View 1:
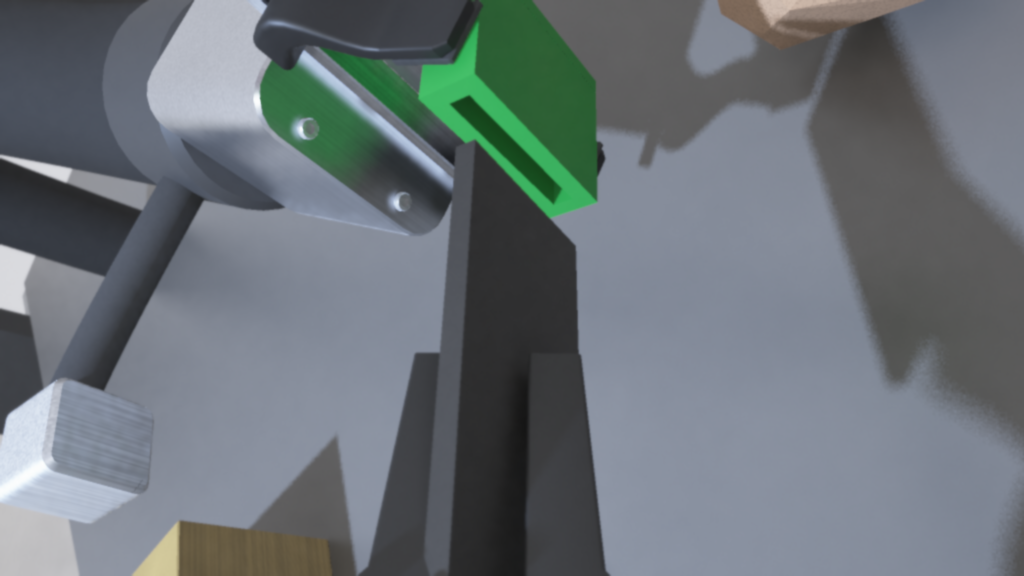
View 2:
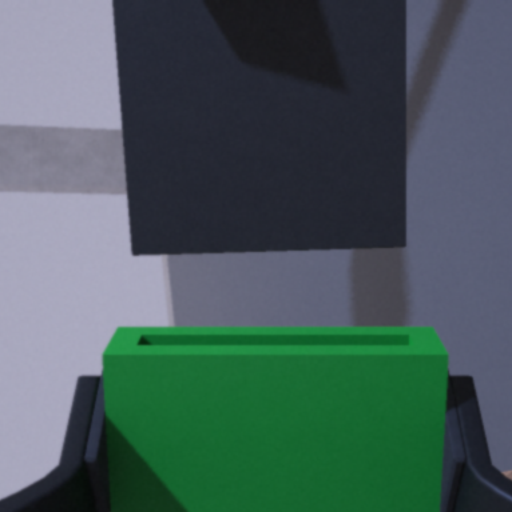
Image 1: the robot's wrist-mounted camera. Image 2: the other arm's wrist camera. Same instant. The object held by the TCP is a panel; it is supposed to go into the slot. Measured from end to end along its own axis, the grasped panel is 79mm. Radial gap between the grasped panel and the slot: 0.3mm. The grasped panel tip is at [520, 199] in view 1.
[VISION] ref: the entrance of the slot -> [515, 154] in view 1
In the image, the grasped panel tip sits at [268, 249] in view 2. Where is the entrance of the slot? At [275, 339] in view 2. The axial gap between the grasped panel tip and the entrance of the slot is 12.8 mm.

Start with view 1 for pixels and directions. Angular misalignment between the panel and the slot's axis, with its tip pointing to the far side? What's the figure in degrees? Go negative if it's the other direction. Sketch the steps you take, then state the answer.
If it were straight, the panel would be seen about 55° from end-on
It's seen about 52° from end-on
Its tail end leans 55 - 52 = 3° to the near side, so its tip points to the far side
Final answer: +3
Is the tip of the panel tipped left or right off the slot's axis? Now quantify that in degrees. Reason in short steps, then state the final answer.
Tip at [520, 199]
50 mm back along its center line: [515, 437]
If it were straight, that would be at [510, 443]
The difference has a component of 4.8 px right
At about 5.99 px/mm, that's 4.8 / 5.99 = 0.8 mm
Its tail end leans asin(0.8 / 50) = 1° that way, so its tip points left
Final answer: Left, 1 degree
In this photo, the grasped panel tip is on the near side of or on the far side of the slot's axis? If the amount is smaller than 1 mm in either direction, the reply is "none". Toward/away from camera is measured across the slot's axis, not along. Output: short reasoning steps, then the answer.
View 1: tip at [520, 199], slot at [515, 154]
View 2: tip at [268, 249], slot at [275, 339]
Let g be the gap along the axis, d the offset away from view 1's camera, and s the offset to the right in view 1
s ≈ 1.5 mm
In view 1 it looks 8.7 mm out along the axis: 0.78 g + 0.62 d = 8.7
In view 2 it looks 13.0 mm out along the axis: 0.95 g - 0.17 d + 0.25 s = 13.0
Solving: g = 12.9 mm, d = -2.2 mm
Final answer: Near side
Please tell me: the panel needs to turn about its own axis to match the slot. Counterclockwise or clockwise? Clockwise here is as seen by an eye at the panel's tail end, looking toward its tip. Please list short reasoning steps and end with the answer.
Across its tip, its midline runs from [511, 202] to [529, 196]
Matched to the slot, that would run from [511, 203] to [529, 196]
So it's rolled about 2° clockwise
Final answer: Counterclockwise
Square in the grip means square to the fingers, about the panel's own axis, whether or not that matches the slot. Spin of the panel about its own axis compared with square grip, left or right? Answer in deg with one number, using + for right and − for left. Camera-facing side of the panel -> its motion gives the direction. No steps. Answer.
-30
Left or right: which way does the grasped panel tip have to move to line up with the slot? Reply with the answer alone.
Left
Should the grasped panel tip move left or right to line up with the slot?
Left
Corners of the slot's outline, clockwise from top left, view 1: [448, 103], [469, 94], [572, 198], [553, 205]
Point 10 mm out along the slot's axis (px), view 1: [513, 193]
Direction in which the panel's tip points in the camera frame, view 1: [0.03, -0.84, 0.54]
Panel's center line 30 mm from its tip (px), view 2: [260, 30]
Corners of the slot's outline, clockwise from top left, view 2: [141, 334], [409, 334], [414, 345], [136, 345]
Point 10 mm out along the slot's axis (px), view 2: [275, 272]
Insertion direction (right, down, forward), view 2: [0.00, 0.96, 0.29]
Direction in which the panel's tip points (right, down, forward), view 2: [0.04, 0.97, 0.24]
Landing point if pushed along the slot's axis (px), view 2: [269, 334]
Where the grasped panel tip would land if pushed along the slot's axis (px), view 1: [522, 148]
